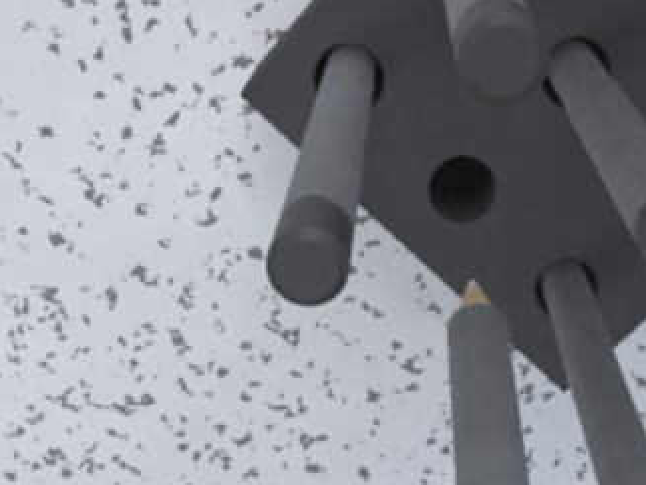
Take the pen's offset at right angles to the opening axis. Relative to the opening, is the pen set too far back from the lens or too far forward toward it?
Too far back from the lens, 1.5 mm.

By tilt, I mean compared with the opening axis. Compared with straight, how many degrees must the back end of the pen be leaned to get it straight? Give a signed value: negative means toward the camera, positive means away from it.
-8°

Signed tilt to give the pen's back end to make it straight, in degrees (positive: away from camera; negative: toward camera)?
-8°

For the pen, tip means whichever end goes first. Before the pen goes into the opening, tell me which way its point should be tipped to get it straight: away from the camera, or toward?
Away
